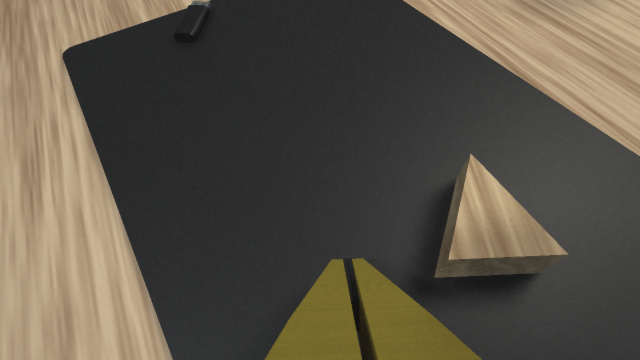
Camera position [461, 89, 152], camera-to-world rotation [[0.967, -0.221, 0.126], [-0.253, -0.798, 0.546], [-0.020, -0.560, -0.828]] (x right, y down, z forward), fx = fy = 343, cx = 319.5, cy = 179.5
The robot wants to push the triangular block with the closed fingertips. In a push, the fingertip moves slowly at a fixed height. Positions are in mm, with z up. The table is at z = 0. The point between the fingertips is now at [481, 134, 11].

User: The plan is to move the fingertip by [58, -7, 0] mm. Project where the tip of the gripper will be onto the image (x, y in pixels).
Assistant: [481, 253]

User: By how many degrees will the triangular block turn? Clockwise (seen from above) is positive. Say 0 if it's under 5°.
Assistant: -33

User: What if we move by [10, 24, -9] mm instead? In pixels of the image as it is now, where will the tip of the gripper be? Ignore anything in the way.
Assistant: [351, 225]

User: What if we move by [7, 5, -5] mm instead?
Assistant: [357, 262]

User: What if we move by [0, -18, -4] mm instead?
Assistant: [360, 317]

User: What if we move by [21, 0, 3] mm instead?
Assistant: [396, 256]

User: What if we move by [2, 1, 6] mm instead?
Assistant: [351, 263]
